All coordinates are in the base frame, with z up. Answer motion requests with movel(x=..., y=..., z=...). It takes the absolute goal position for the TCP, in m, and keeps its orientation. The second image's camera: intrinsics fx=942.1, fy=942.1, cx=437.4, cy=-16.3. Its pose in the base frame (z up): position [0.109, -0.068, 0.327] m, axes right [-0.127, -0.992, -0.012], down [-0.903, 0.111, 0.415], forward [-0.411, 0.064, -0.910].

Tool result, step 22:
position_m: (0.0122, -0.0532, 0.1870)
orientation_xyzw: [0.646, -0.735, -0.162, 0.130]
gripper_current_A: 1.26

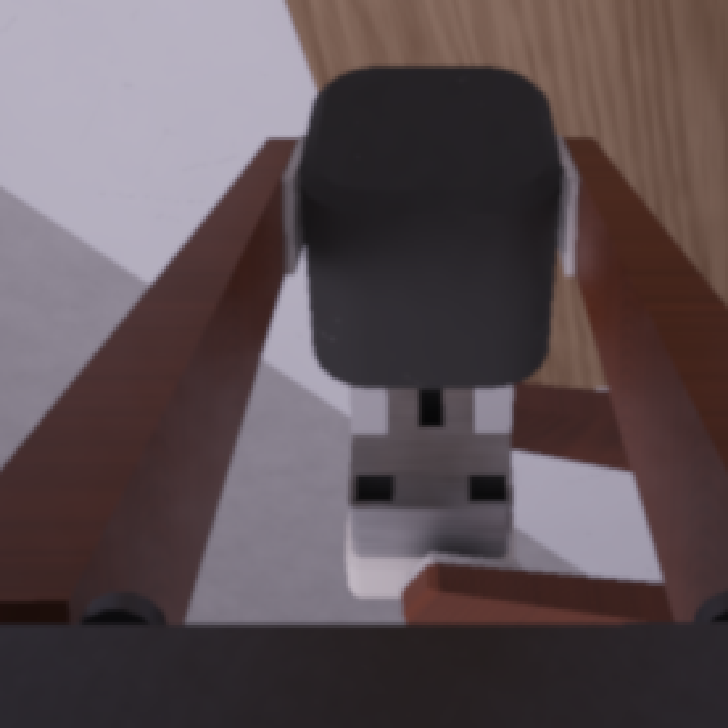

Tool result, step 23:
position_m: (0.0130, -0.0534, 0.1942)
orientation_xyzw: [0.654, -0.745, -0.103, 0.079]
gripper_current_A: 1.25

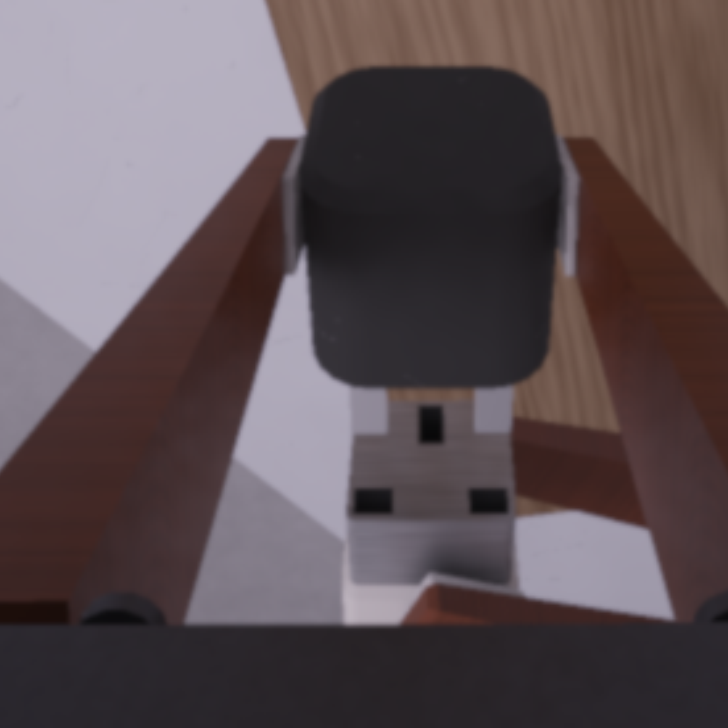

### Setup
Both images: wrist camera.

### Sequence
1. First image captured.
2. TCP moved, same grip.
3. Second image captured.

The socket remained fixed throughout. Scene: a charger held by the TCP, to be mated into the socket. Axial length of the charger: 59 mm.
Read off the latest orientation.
[0.654, -0.745, -0.103, 0.079]

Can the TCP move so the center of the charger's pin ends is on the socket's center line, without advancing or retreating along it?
movel(x=0.0130, y=-0.0534, z=0.1938)
